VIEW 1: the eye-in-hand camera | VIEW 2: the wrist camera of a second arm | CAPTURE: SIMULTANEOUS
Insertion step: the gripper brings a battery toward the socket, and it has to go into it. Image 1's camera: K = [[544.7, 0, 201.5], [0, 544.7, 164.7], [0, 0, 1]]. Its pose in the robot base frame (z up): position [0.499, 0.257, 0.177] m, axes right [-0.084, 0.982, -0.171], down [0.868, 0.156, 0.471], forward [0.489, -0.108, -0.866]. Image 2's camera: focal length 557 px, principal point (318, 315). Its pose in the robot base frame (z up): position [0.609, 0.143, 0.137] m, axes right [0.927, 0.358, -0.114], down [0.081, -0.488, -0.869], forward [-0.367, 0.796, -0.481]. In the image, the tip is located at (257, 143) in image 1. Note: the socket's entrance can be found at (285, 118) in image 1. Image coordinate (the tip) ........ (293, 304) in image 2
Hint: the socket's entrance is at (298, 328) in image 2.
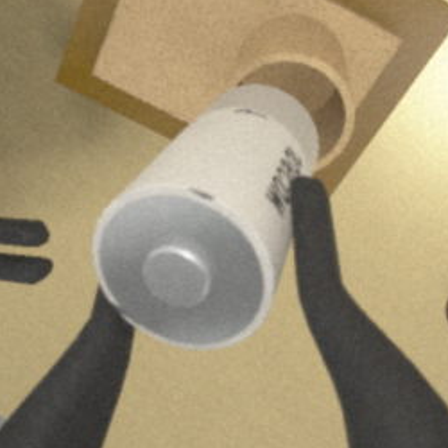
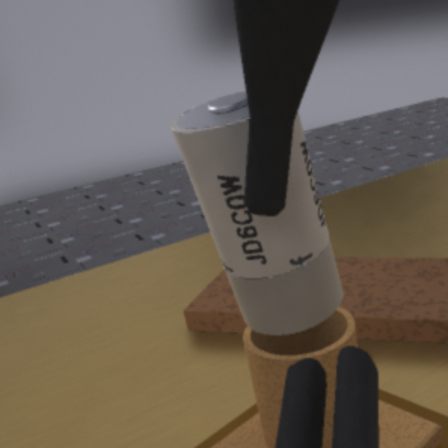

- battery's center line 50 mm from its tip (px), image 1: (178, 273)

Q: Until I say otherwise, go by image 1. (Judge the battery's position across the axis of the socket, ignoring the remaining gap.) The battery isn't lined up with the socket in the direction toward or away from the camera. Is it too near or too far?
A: Too far
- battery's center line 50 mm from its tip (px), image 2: (231, 106)

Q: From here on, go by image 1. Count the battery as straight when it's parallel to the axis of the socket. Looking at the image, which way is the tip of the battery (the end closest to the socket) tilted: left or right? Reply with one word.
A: right

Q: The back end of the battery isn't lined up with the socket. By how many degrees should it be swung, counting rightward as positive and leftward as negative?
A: +8°
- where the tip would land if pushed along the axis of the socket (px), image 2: (298, 339)

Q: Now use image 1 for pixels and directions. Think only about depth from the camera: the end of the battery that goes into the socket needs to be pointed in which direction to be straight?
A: Toward the camera

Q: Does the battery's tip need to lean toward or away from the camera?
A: It needs to lean toward the camera.
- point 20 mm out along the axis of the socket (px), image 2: (288, 261)
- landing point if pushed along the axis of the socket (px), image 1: (261, 123)

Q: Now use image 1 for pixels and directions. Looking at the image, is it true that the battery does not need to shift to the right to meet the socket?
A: No

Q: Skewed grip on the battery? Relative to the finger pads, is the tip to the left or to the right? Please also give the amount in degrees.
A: right, 5°
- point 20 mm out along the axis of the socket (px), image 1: (281, 158)
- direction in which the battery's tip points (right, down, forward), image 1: [0.30, -0.38, 0.87]

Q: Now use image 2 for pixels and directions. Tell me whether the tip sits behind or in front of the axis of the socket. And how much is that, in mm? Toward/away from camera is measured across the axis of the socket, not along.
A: in front, 5.6 mm

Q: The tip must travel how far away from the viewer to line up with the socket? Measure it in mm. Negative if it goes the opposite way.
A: 5.6

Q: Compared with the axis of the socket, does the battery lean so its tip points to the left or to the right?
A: right

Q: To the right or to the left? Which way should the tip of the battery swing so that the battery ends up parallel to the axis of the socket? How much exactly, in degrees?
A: left, 7°
